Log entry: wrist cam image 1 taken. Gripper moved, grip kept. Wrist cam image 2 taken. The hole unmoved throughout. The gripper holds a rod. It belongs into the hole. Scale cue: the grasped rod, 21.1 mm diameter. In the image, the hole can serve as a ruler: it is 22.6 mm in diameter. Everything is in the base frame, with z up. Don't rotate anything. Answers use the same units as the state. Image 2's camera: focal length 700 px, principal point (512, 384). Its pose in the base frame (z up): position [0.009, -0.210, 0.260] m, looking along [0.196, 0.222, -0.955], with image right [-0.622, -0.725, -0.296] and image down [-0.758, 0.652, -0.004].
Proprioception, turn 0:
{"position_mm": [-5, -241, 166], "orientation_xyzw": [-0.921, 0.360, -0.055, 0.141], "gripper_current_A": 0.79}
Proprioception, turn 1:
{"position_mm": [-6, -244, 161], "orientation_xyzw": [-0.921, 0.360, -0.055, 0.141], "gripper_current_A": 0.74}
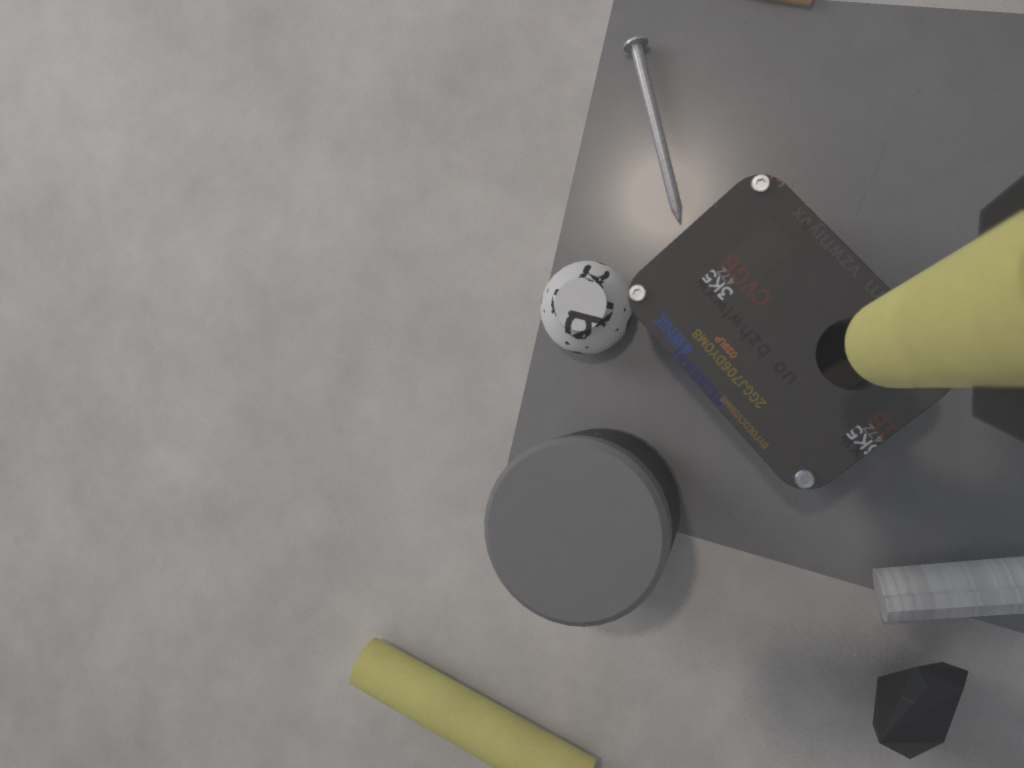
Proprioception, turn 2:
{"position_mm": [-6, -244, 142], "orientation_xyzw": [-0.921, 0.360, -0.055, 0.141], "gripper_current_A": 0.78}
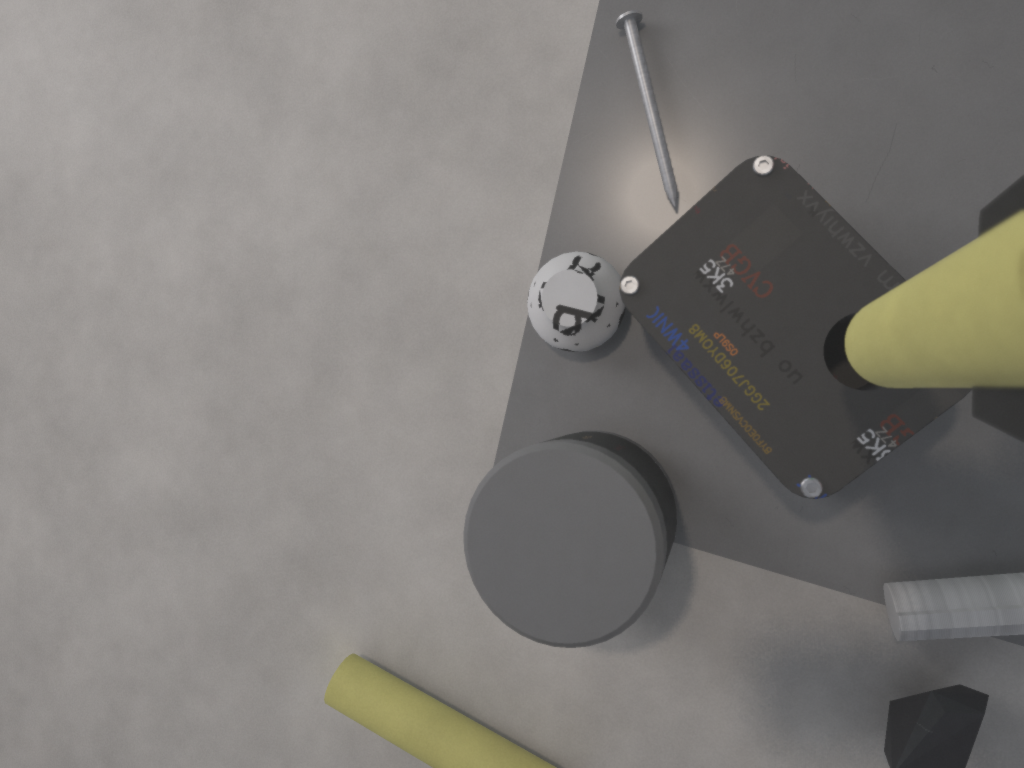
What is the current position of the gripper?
[-6, -244, 142]

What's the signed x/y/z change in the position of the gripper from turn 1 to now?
[0, 0, -19]

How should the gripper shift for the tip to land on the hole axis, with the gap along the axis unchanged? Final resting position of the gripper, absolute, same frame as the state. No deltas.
[-6, -244, 142]

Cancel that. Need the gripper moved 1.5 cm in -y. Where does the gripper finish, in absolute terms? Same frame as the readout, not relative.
[-6, -259, 142]

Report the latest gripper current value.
0.78 A
